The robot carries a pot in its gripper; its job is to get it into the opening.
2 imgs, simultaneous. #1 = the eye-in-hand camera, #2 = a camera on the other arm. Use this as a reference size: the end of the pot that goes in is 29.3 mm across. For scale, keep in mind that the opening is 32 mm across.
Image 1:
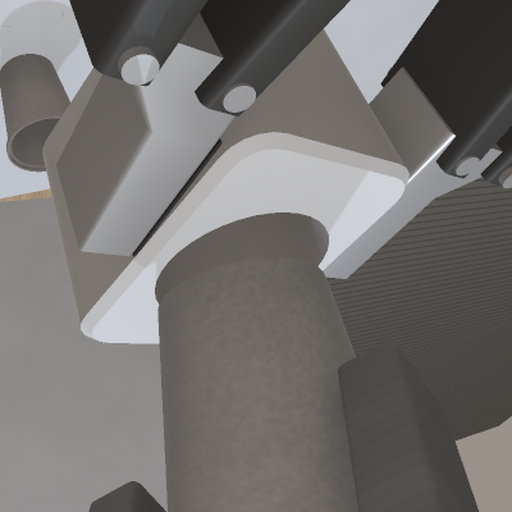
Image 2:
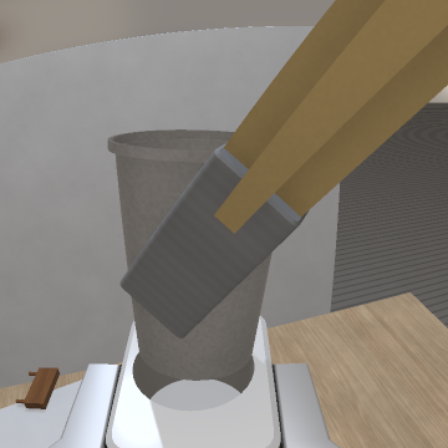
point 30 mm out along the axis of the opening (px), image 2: x=187, y=265
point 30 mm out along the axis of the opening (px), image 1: x=307, y=433
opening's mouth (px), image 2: x=193, y=364
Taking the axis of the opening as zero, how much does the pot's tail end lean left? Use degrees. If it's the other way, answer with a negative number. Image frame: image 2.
-4
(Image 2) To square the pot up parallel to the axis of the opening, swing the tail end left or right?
left
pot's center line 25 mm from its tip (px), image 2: x=198, y=255
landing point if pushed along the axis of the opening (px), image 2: x=196, y=359
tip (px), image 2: x=195, y=346
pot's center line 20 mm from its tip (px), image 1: x=267, y=415
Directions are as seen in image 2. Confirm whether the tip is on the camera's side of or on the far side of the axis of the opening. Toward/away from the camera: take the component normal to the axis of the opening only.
far side
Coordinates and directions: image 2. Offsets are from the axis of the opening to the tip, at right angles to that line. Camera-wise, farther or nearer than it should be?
Farther
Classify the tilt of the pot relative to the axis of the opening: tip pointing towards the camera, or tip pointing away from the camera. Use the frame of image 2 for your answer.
towards
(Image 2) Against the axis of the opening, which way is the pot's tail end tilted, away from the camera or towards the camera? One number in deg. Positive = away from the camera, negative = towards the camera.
8
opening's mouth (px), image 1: x=244, y=269
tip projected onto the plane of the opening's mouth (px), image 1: x=234, y=275
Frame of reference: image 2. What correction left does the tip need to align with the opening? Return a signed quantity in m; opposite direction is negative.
0.001
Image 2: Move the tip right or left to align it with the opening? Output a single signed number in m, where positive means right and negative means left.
-0.001
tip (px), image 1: x=243, y=298
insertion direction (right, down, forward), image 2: [0.00, 0.82, 0.57]
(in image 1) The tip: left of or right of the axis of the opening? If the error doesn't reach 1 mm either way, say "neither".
left
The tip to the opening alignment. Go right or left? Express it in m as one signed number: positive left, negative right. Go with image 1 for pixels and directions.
-0.002
